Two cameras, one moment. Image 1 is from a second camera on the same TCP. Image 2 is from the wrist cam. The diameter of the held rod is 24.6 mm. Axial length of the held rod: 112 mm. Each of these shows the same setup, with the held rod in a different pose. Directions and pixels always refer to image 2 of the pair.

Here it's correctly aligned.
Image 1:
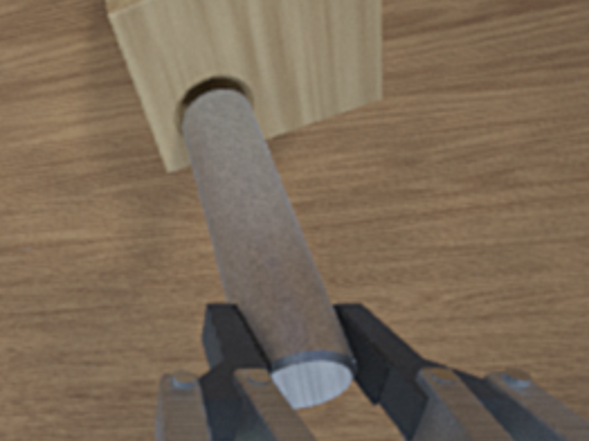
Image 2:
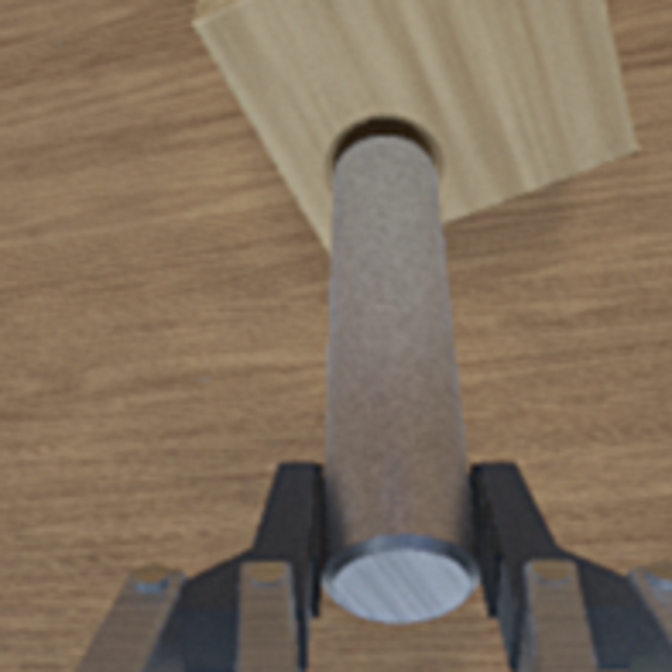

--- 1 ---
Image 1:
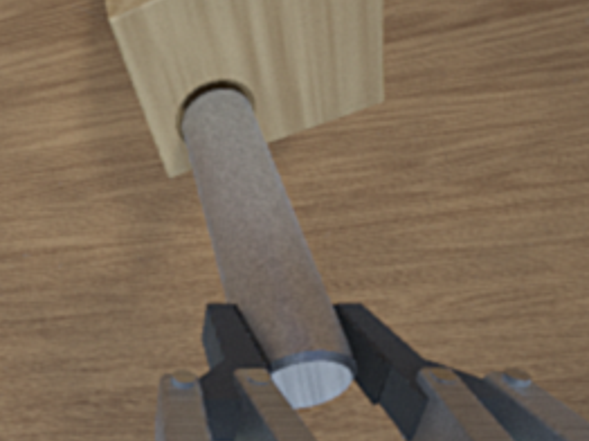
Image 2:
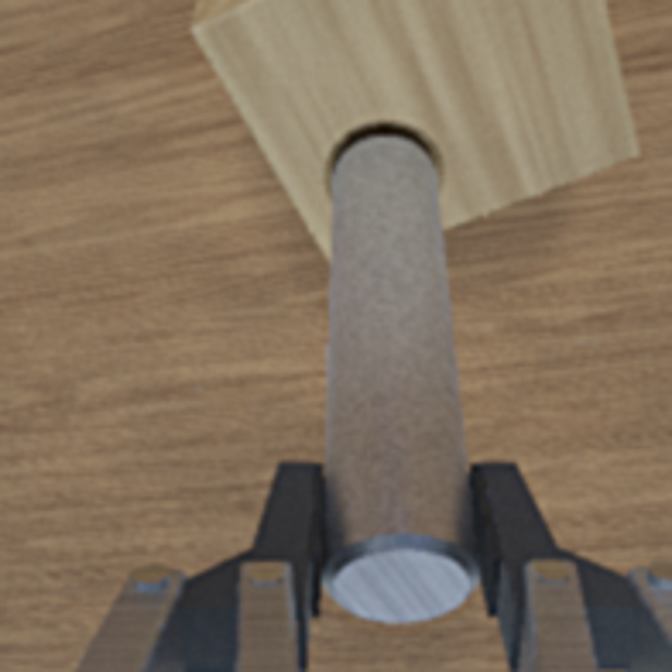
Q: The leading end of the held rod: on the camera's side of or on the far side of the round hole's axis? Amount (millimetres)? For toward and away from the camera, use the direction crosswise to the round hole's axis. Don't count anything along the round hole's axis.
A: 0.0 mm
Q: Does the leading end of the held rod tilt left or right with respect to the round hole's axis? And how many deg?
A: Right, 1°
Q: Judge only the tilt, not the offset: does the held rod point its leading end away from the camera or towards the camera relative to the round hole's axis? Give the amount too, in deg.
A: Towards, 1°
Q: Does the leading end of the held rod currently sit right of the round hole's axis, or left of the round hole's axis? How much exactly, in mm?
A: 0.0 mm

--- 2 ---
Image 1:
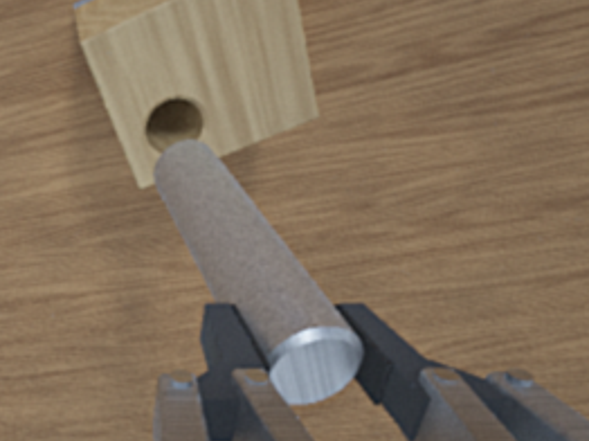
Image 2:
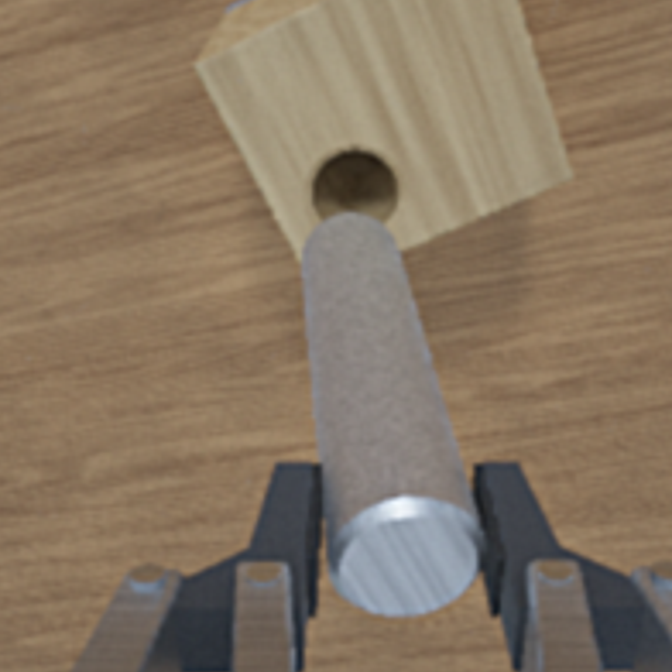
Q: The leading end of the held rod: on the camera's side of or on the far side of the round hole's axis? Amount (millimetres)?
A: Far side, 4.2 mm
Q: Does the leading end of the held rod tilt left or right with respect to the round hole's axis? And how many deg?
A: Left, 5°
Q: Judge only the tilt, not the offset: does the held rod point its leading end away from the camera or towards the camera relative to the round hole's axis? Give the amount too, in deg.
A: 0°
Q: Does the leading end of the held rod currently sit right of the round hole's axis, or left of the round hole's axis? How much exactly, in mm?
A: Left, 1.5 mm

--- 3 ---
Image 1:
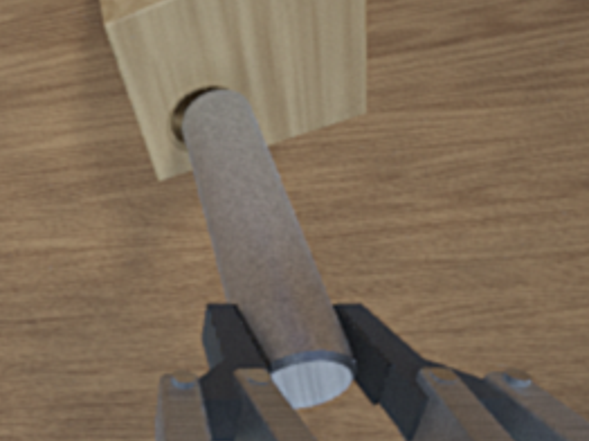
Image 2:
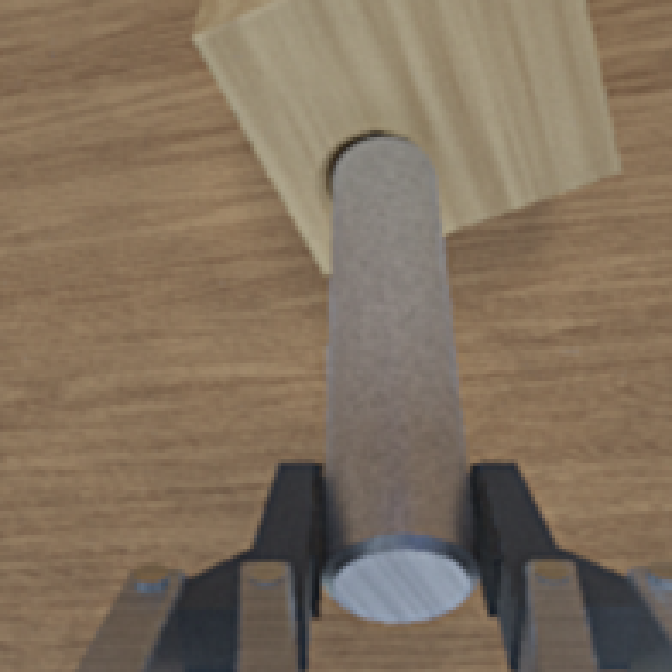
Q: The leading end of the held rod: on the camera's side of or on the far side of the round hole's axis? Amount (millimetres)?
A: Camera's side, 5.0 mm
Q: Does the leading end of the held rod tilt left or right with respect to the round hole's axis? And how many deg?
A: Right, 1°
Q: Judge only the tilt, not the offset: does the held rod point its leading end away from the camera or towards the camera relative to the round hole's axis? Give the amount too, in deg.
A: Towards, 1°
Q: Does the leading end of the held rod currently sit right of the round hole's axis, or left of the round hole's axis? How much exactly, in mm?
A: Right, 2.2 mm
